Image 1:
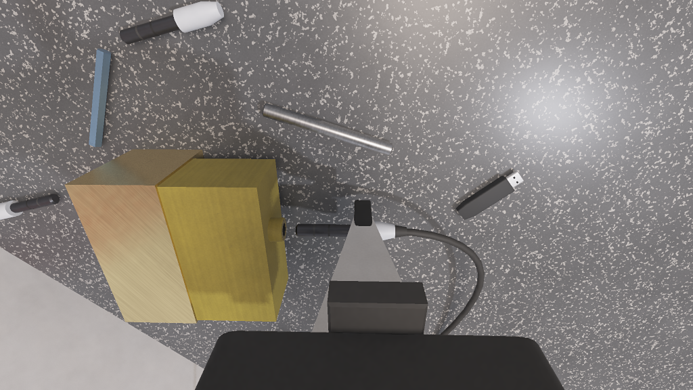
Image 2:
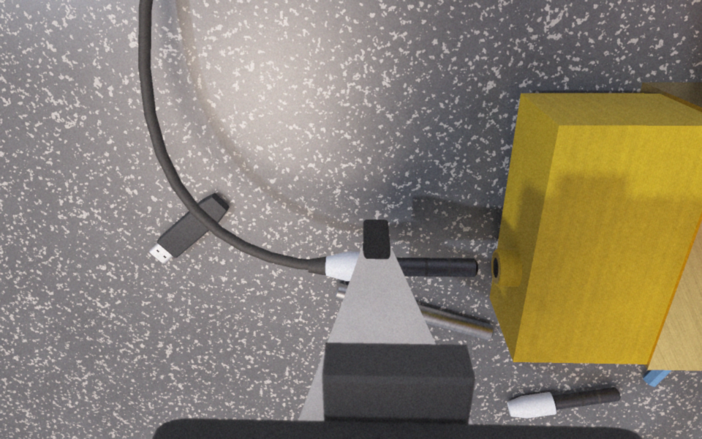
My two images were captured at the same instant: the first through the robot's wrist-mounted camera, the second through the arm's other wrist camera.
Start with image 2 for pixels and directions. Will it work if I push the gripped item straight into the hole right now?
Yes. It's lined up and straight, so slide it straight in.

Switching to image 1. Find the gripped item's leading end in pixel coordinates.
(296, 229)

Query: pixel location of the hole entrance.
(284, 229)

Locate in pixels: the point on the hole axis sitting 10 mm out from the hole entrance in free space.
(303, 229)

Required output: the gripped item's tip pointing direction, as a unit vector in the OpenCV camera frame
[-1.00, -0.01, 0.03]

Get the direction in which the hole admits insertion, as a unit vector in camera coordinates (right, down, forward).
[-1.00, -0.01, 0.03]

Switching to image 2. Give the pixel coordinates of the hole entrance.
(495, 267)

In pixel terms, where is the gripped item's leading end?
(476, 267)

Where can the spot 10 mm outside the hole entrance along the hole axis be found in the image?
(465, 267)

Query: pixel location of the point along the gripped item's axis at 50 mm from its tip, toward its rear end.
(326, 266)

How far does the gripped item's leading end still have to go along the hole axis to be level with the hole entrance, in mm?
6 mm

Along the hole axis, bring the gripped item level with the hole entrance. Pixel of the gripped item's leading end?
(495, 268)

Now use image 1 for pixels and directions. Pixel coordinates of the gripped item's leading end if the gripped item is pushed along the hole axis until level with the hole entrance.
(283, 229)
